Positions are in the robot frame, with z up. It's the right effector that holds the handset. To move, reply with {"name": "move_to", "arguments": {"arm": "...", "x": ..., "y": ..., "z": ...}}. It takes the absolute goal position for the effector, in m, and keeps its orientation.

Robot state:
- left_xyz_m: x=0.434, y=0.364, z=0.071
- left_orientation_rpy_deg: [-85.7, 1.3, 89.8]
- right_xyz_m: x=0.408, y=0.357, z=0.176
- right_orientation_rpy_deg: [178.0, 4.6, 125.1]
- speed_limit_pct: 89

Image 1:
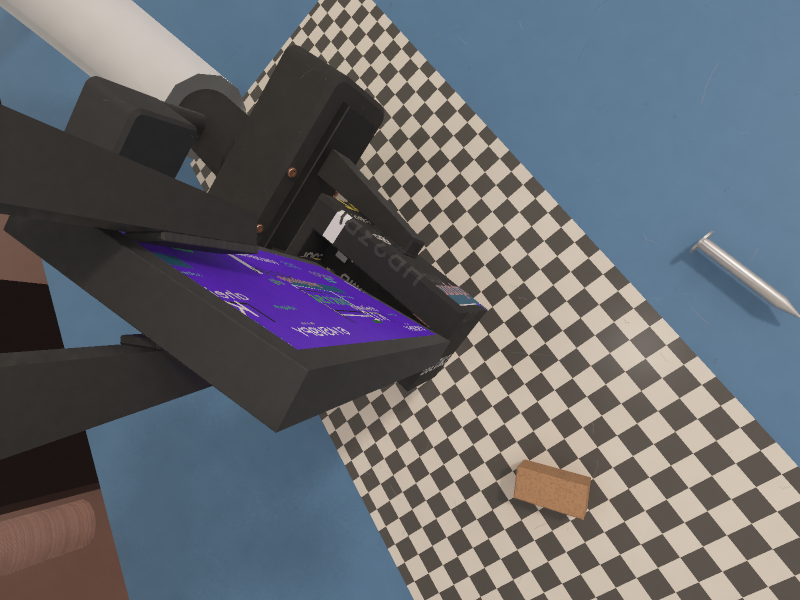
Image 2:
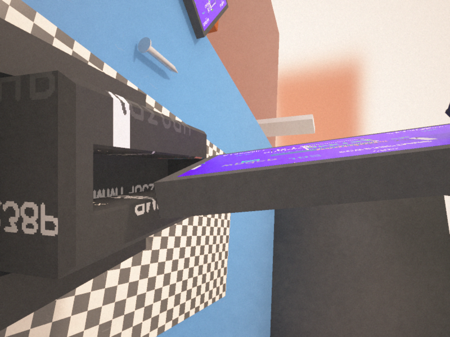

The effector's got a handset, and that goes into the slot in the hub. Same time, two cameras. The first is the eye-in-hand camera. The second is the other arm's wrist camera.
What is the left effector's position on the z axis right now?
0.071
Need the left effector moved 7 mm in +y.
{"name": "move_to", "arguments": {"arm": "left", "x": 0.434, "y": 0.371, "z": 0.071}}
